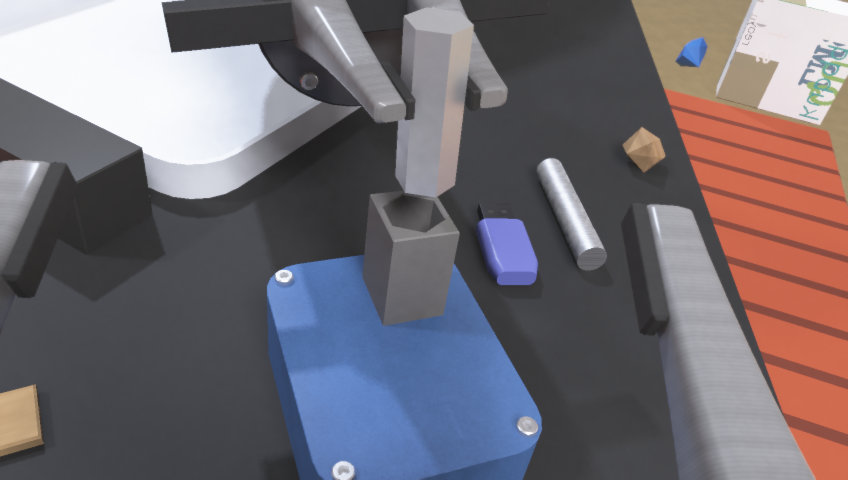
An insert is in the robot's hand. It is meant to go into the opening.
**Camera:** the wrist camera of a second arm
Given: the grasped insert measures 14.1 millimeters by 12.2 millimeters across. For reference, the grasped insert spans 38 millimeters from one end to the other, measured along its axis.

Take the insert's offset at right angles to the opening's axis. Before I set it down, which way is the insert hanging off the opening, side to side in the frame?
Right
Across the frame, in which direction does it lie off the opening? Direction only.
right
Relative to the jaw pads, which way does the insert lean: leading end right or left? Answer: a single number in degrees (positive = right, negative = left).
-2
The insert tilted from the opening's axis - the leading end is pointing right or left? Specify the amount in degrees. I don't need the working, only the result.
Right, 3°
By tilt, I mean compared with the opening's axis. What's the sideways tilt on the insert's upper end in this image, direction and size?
Left, 3°
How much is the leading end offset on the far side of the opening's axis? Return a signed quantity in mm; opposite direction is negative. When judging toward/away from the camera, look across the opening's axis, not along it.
-3.9
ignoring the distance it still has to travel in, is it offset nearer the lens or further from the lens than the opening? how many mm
nearer the lens, 3.9 mm
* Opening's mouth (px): (413, 212)
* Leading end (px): (424, 180)
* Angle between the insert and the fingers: 89°
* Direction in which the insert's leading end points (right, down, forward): [-0.07, 0.78, 0.63]
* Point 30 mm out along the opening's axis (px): (429, 104)
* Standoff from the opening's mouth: 12.5 mm
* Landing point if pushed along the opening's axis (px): (418, 222)
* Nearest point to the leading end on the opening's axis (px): (420, 170)
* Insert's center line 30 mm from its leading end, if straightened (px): (443, 60)
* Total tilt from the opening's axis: 3°
